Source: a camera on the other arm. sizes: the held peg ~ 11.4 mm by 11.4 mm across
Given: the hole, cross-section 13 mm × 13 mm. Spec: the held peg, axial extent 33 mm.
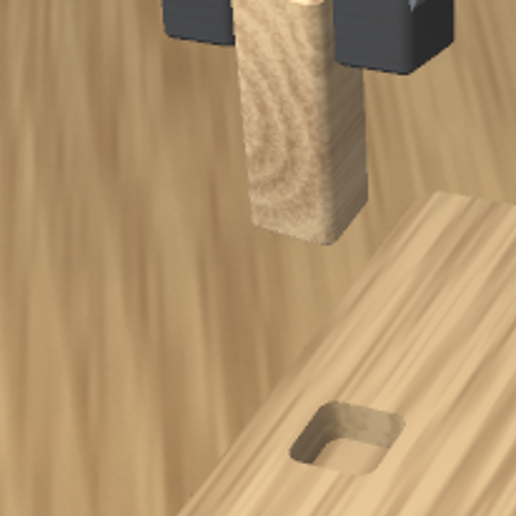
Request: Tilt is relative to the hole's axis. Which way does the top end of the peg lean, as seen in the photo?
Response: Right
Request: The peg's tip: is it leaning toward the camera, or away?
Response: away
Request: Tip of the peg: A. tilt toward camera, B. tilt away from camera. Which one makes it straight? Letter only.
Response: A
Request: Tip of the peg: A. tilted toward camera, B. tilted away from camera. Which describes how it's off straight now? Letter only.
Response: B
